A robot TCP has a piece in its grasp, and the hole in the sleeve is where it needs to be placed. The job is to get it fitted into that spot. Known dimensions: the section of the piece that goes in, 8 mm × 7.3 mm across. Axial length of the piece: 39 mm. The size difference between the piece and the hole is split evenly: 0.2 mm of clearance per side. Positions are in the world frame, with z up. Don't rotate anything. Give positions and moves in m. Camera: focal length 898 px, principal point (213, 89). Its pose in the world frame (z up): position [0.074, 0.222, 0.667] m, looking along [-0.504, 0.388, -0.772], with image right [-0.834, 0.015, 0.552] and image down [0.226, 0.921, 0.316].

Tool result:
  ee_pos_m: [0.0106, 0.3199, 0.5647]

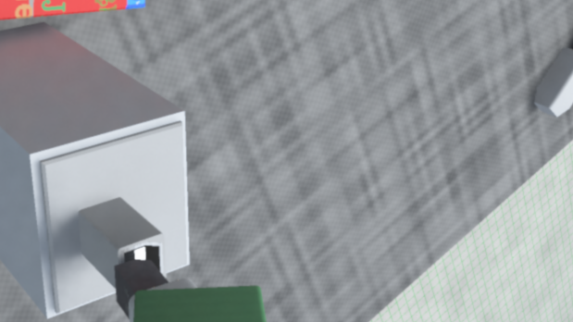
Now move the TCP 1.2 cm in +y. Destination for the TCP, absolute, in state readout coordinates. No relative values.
[0.0106, 0.3319, 0.5647]
